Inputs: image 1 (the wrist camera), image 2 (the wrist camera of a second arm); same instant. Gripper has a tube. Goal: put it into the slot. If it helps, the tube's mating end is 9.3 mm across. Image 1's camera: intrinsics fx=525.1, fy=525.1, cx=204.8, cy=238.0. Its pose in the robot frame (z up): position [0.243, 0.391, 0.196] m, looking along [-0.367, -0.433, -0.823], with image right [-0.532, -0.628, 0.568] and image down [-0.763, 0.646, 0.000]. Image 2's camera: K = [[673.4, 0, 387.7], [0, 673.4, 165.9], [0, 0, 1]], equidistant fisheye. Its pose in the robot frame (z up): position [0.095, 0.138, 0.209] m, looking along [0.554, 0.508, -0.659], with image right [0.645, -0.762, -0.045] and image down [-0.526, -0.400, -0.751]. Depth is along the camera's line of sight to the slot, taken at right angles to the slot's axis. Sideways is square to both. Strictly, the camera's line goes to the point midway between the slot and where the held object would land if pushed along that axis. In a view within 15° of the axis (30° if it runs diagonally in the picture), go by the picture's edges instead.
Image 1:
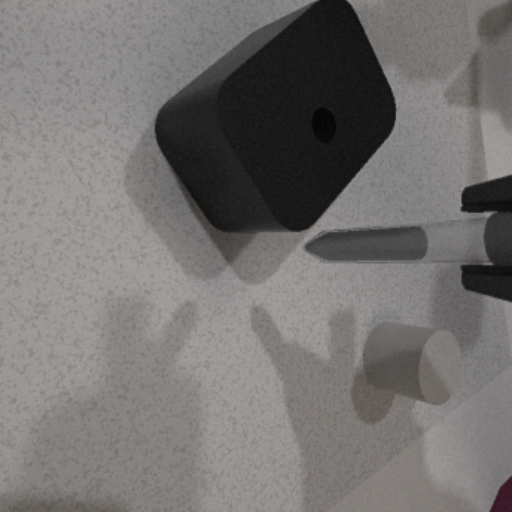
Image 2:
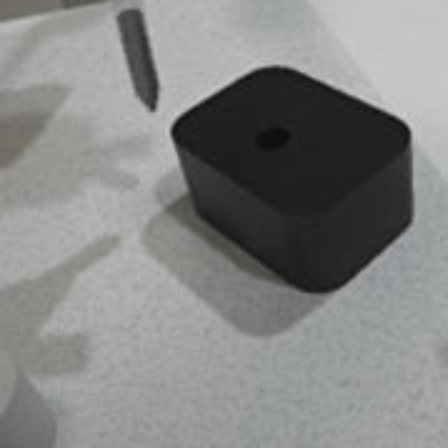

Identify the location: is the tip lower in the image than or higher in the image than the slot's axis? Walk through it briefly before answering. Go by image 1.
Tip at [305, 247], slot at [325, 125]
Gap along the axis ≈ 6.1 mm
Pushed straight in, it lands at [290, 247]
Its miss has a component of 117.4 px down in the image
Scale that way ≈ 3.28 px/mm
Offset = 117.4 / 3.28 = 35.8 mm
=> lower

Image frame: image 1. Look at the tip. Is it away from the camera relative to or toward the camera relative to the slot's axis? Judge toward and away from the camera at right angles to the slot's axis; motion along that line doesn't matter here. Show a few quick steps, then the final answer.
Image 1: tip at [305, 247], slot at [325, 125]
Image 2: tip at [153, 112], slot at [271, 138]
Let g be the gap along the axis, d the offset away from image 1's camera, and s the offset downward in image 1
s ≈ 35.8 mm
In image 1 it looks -11.9 mm out along the axis: 0.75 g + 0.66 d - 0.09 s = -11.9
In image 2 it looks 16.0 mm out along the axis: 0.79 g - 0.61 d - 0.03 s = 16.0
Solving: g = 6.1 mm, d = -20.1 mm
=> toward

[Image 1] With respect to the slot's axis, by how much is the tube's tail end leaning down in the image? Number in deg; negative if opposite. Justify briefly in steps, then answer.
Tip at [305, 247]
50 mm back along its center line: [478, 240]
If it were straight, that would be at [477, 251]
The difference has a component of 10.5 px up in the image
At about 4.73 px/mm, that's 10.5 / 4.73 = 2.2 mm
Its tail end leans asin(2.2 / 50) = 3° that way, so its tip points down in the image
=> -3
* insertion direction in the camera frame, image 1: [-0.57, 0.00, 0.82]
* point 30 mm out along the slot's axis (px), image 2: [256, 55]
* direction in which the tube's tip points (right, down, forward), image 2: [0.00, 0.75, 0.66]
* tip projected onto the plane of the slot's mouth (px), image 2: [157, 127]
